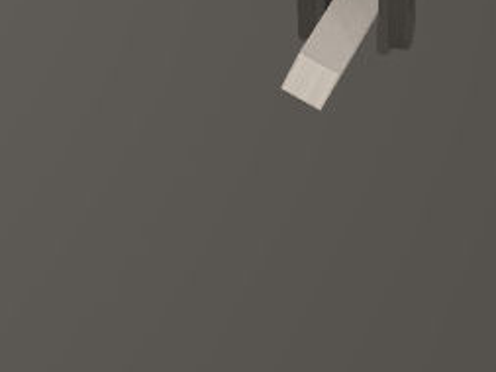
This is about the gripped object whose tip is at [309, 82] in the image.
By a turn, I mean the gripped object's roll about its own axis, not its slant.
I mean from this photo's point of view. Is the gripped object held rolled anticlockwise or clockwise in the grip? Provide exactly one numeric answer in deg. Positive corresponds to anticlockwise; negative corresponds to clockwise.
-25
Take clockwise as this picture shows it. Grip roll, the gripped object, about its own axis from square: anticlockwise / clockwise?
Clockwise
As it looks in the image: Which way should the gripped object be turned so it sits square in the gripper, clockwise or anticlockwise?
Anticlockwise
